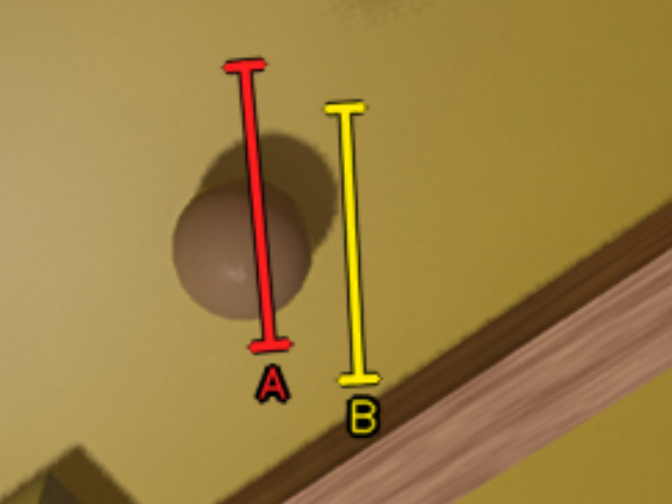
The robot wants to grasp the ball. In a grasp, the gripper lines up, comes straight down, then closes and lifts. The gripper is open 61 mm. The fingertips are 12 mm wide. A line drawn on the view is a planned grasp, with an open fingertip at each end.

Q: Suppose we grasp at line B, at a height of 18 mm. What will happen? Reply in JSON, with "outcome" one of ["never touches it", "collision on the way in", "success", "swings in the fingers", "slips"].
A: {"outcome": "never touches it"}
